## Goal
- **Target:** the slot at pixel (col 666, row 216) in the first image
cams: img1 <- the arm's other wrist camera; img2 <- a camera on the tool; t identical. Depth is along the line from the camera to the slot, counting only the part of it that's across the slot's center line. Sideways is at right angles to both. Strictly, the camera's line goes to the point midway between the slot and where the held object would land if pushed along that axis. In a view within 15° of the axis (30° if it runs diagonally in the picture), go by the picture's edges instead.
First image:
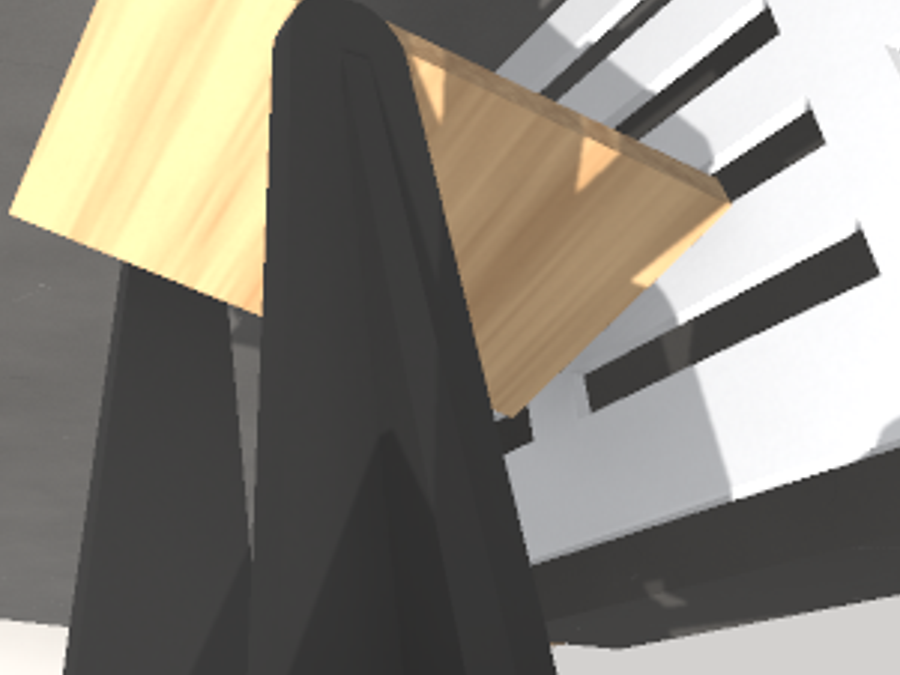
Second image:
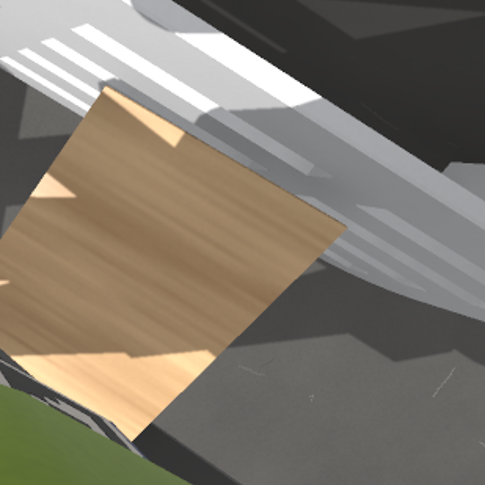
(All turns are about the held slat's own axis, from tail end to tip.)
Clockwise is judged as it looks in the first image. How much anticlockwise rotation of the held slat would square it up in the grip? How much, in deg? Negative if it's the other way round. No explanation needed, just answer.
-16
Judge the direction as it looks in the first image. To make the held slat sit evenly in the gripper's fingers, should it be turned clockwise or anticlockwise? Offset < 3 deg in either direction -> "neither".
clockwise
